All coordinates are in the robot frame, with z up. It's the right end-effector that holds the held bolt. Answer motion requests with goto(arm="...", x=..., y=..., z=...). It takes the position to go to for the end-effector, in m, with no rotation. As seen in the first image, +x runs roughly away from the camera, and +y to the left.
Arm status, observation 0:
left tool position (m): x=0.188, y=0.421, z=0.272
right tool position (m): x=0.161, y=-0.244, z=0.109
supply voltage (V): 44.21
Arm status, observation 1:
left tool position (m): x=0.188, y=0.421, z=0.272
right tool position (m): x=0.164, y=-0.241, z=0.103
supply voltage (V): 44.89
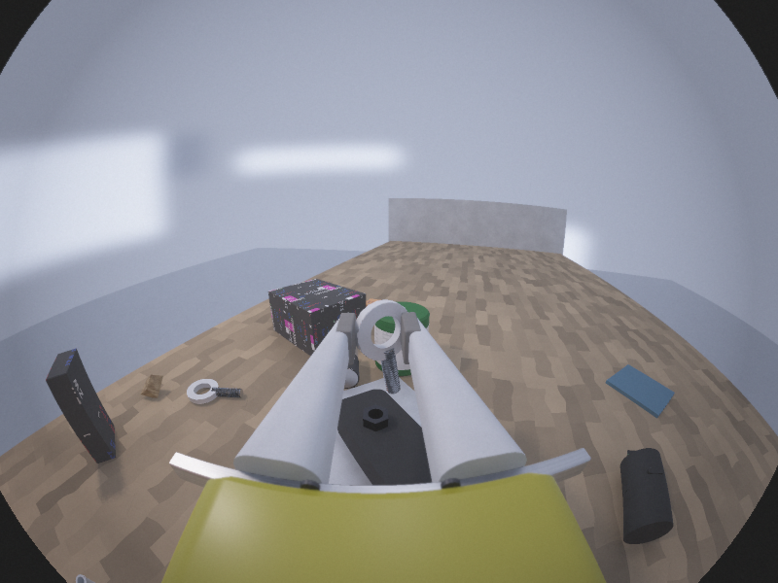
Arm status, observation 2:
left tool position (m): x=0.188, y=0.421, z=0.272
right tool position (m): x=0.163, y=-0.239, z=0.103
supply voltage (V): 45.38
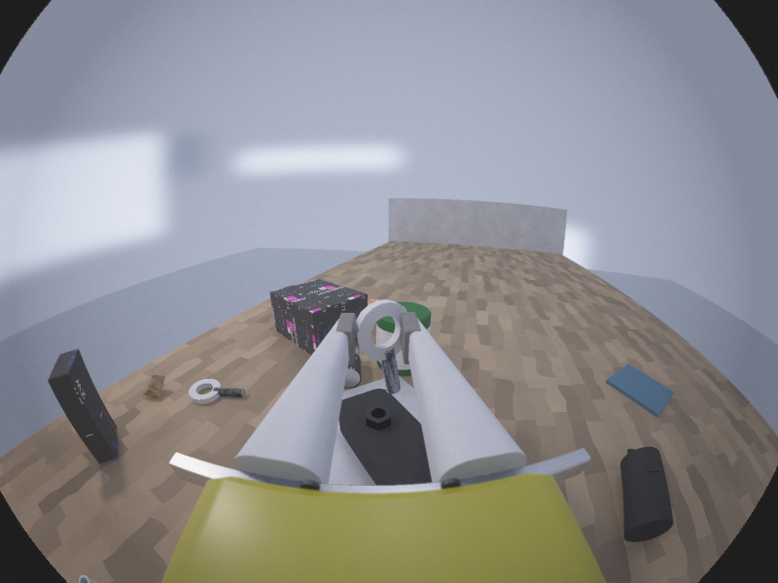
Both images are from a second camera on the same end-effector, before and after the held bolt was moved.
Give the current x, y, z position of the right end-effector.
x=0.163, y=-0.239, z=0.103
